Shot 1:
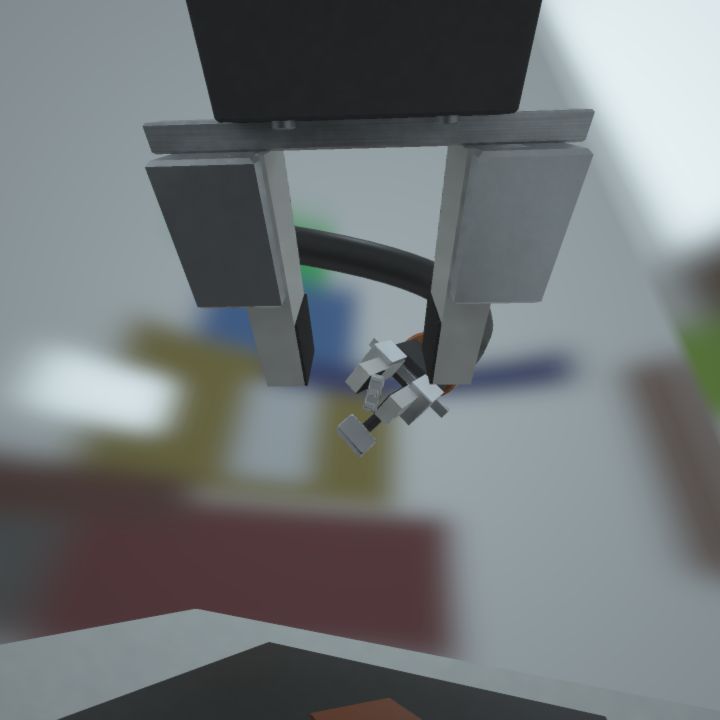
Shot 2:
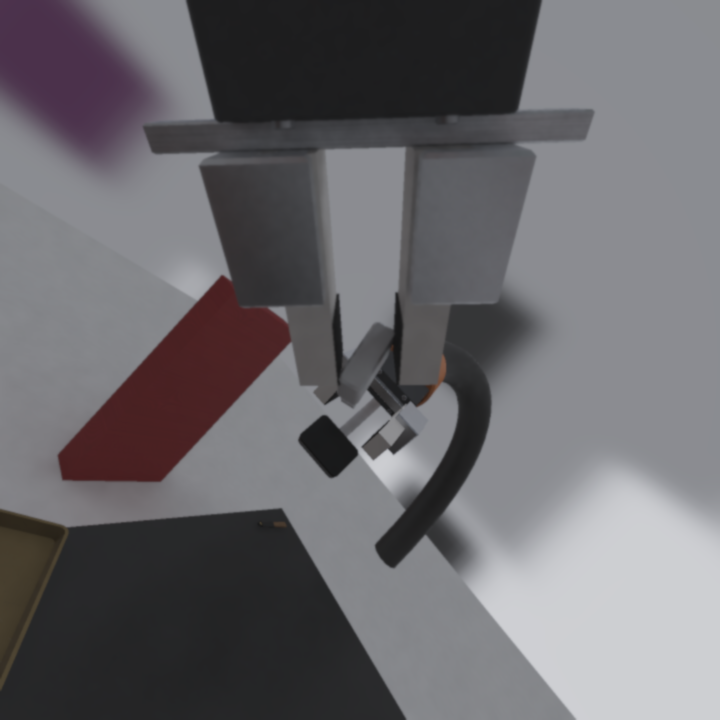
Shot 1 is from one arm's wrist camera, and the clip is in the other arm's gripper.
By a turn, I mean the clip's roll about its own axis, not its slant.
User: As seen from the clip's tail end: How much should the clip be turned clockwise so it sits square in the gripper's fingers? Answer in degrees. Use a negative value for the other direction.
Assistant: -32
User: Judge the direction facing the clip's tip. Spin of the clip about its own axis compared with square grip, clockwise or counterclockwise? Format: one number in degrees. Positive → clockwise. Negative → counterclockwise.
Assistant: -32
